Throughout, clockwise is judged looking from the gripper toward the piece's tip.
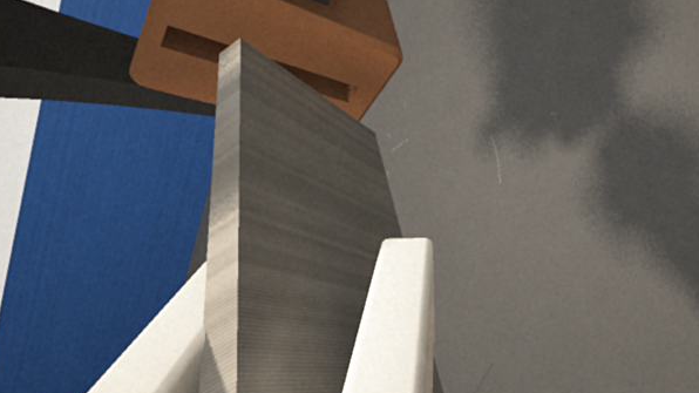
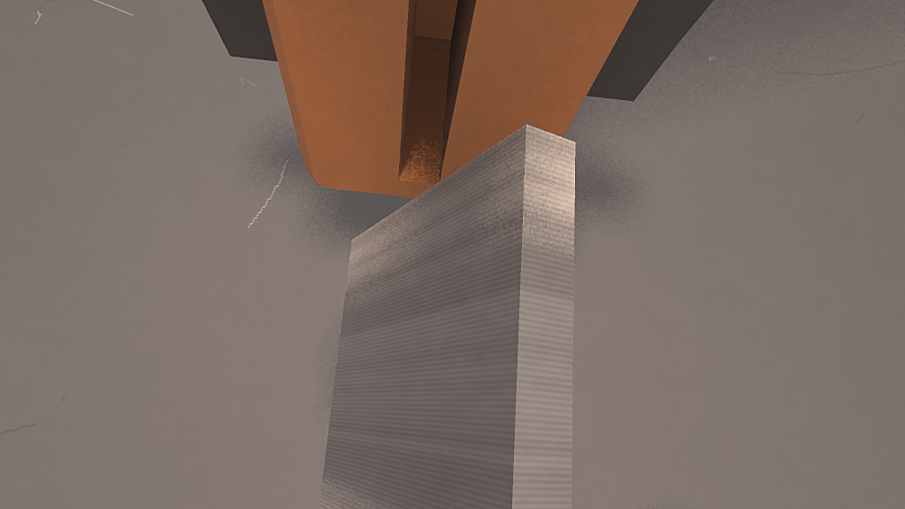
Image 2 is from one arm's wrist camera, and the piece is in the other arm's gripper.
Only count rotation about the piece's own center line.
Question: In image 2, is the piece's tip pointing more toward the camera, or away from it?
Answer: Away
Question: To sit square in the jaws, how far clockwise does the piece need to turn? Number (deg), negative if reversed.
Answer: +29.3
